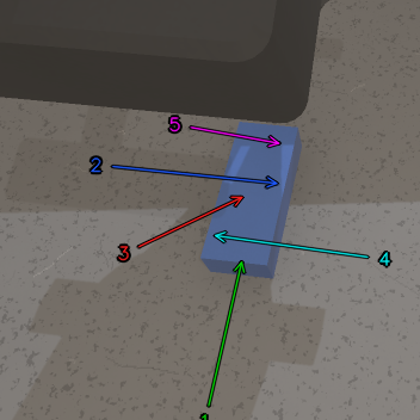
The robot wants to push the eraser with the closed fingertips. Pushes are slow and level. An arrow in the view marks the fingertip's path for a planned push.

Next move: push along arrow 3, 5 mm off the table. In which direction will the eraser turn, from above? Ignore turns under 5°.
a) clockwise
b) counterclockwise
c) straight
c
